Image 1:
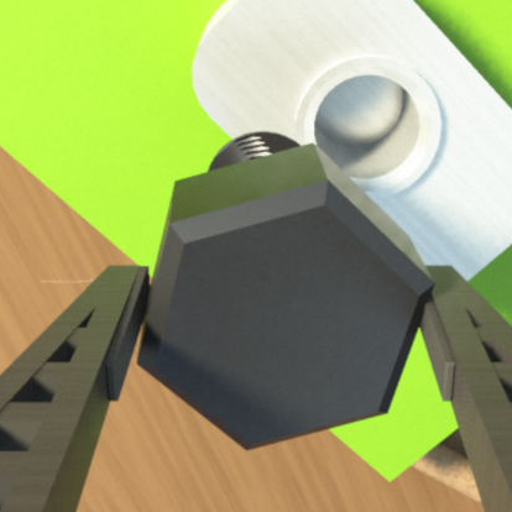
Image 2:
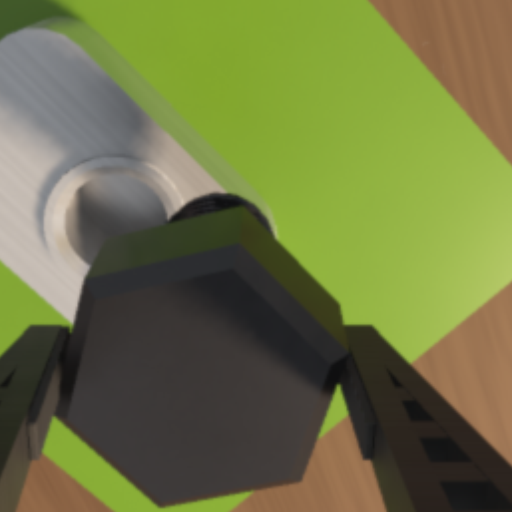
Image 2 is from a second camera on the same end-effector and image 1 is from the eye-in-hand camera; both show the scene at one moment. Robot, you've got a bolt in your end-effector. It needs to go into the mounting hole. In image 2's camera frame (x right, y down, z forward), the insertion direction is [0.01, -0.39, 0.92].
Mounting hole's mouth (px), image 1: (367, 130)
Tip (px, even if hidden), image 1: (262, 185)
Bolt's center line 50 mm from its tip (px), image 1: (283, 316)
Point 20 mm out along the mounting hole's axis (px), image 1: (380, 160)
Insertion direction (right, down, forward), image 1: [-0.01, -0.40, 0.92]
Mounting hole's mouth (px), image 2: (115, 228)
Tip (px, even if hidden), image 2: (219, 247)
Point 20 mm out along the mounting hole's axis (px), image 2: (103, 261)
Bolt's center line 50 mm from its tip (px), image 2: (198, 377)
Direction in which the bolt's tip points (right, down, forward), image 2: [0.07, -0.39, 0.92]
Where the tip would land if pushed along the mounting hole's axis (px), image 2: (218, 210)
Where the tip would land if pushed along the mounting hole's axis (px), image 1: (262, 148)

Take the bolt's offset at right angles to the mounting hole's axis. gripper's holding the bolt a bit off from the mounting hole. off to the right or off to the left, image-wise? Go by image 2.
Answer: to the right

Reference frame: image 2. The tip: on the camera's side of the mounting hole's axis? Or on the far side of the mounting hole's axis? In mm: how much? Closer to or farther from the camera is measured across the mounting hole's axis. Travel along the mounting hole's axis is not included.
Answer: Camera's side, 7 mm
